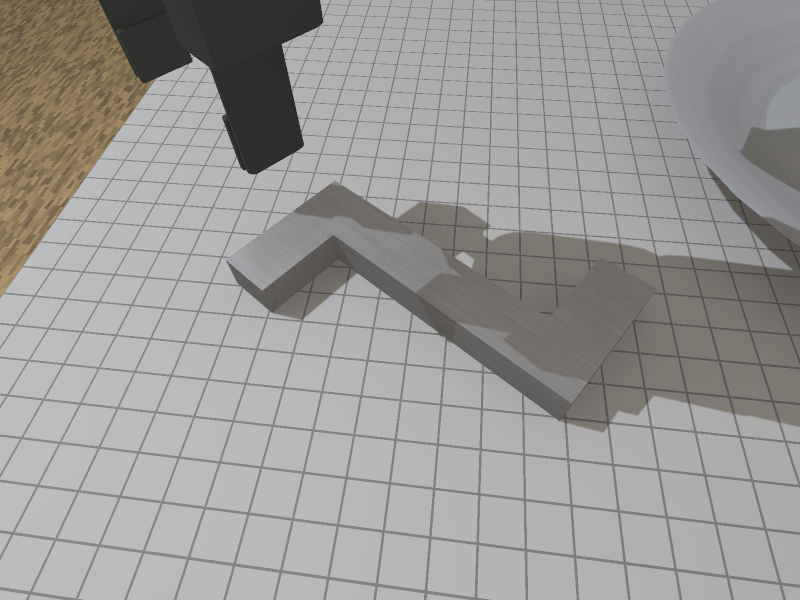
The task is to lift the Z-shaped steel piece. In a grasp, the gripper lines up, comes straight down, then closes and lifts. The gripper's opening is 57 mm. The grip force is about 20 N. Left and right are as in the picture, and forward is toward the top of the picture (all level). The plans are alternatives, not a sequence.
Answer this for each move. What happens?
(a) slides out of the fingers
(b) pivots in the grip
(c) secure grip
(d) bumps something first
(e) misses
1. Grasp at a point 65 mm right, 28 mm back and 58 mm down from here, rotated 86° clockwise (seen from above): c
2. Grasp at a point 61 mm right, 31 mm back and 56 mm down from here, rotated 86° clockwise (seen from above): c
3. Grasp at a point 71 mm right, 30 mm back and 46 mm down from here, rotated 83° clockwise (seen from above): e
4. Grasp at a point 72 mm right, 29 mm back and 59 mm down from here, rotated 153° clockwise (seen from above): d
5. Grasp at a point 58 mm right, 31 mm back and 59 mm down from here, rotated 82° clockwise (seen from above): c
